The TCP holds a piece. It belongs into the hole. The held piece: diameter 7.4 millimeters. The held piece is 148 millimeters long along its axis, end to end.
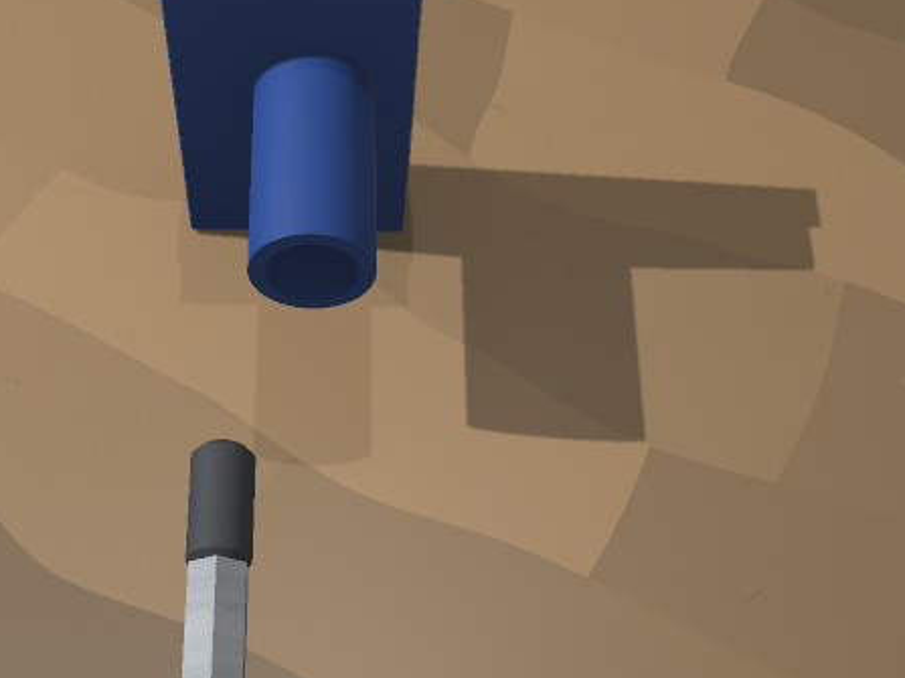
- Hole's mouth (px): (311, 272)
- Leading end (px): (223, 450)
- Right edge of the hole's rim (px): (360, 274)
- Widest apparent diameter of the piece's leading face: 47 px
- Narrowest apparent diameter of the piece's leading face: 22 px
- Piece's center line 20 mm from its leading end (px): (216, 612)
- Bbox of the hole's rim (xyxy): [263, 244, 359, 299]
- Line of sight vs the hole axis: 55°
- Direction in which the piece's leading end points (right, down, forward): [0.00, -0.91, 0.42]
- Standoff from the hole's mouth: 37.7 mm
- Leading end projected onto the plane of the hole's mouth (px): (235, 183)

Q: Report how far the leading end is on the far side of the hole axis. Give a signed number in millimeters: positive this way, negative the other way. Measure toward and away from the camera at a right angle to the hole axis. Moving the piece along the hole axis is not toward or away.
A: -18.6
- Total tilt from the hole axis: 0°
